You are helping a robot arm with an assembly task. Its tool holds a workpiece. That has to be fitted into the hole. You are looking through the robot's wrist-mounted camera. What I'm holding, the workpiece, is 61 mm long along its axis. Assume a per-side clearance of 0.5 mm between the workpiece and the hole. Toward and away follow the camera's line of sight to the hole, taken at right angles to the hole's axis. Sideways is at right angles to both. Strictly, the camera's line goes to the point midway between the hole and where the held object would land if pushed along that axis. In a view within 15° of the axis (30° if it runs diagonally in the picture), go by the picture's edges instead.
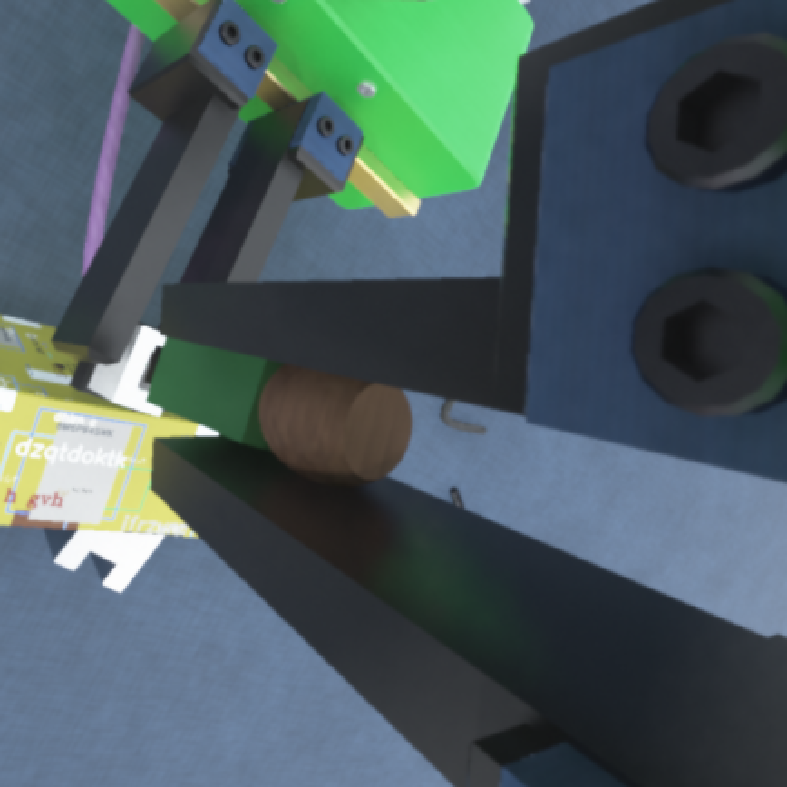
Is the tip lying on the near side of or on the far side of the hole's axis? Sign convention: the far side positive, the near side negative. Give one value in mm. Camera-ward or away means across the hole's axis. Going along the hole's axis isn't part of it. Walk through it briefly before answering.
Tip at (154, 364), hole at (151, 371)
Gap along the axis ≈ 12.9 mm
Pushed straight in, it lands at (128, 354)
Its miss has a component of 28.0 px to the near side
Scale that way ≈ 4.11 px/mm
Offset = 28.0 / 4.11 = 6.8 mm
Answer: -6.8
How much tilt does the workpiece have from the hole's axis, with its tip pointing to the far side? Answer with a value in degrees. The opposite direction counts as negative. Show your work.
Tip at (154, 364)
50 mm back along its center line: (315, 412)
If it were straight, that would be at (321, 428)
The difference has a component of 11.3 px to the near side
At about 5.6 px/mm, that's 11.3 / 5.6 = 2.0 mm
Its tail end leans asin(2.0 / 50) = 2° that way, so its tip points to the far side
Answer: 2
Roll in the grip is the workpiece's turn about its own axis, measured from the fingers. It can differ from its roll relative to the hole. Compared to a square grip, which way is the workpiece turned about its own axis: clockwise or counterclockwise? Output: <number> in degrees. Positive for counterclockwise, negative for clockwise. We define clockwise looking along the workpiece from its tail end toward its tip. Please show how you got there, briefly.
Across its tip, its midline runs from (148, 383) to (160, 346)
Square in the fingers, that would run from (153, 384) to (155, 345)
So it's rolled about 16° clockwise
Answer: -16
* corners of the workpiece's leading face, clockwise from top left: (155, 344), (165, 347), (153, 385), (143, 382)
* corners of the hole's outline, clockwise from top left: (152, 350), (165, 355), (150, 393), (137, 388)
